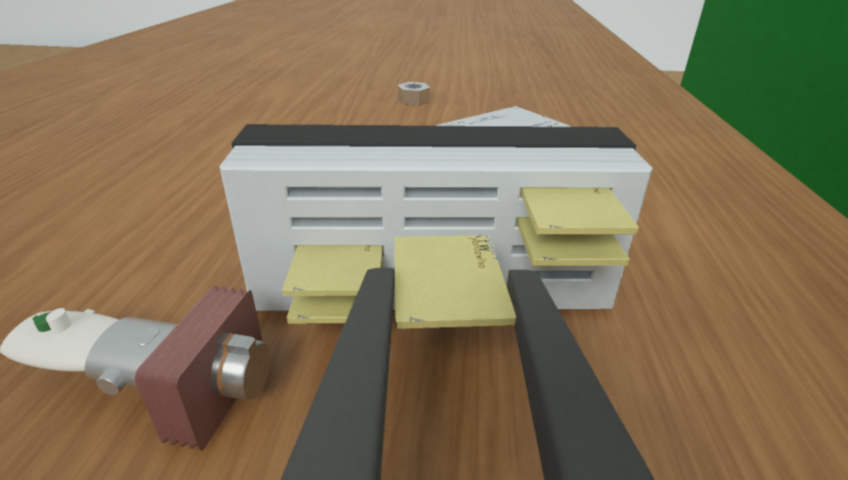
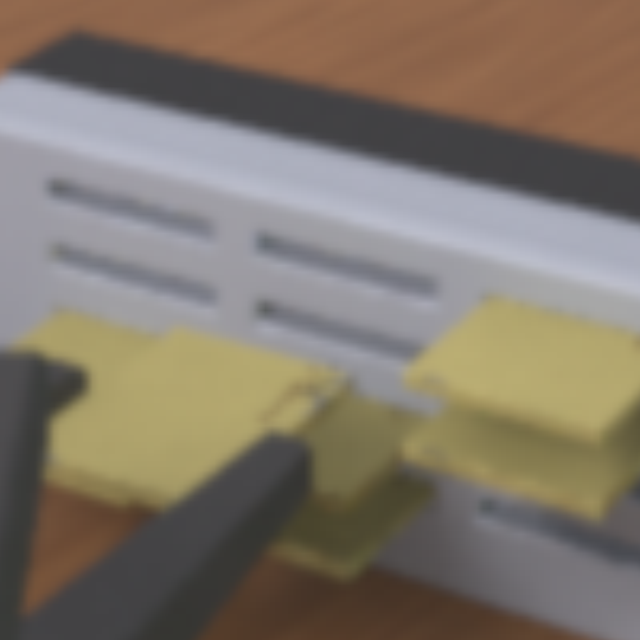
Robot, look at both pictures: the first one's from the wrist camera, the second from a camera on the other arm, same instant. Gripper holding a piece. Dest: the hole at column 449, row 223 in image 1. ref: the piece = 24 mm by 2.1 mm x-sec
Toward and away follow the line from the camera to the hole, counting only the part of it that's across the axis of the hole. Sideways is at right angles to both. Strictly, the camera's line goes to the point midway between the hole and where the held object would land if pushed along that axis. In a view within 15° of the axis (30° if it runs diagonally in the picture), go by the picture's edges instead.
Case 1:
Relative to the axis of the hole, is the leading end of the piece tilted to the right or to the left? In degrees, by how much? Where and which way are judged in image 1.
Left, 2 deg
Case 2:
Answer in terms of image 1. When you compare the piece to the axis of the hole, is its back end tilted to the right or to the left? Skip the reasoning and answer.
Right
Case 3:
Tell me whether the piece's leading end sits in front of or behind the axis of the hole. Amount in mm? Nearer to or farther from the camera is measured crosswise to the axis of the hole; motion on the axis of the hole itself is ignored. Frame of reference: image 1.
In front, 2.9 mm
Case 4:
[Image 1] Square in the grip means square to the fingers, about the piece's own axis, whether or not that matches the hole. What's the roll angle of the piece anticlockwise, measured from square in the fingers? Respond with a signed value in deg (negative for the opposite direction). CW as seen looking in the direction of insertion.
0
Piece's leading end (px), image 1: (441, 239)
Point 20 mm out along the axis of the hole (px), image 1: (455, 264)
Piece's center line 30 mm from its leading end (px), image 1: (455, 316)
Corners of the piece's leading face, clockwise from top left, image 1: (394, 236), (489, 234), (488, 241), (394, 243)
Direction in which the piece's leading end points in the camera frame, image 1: [-0.07, -0.53, 0.85]
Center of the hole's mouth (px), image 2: (343, 337)
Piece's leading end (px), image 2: (265, 356)
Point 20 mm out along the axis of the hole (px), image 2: (252, 411)
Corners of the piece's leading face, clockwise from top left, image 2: (177, 325), (356, 372), (356, 389), (178, 341)
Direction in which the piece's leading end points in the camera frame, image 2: [0.47, -0.38, 0.80]
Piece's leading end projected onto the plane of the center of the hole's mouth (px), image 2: (321, 312)
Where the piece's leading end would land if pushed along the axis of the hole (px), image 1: (439, 215)
